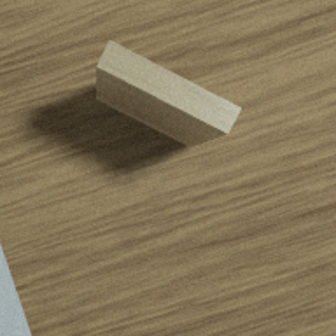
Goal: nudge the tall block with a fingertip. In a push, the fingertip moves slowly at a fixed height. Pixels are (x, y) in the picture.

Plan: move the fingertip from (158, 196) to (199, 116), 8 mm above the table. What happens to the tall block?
It slides, and turns counterclockwise by about 25° (seen from above).
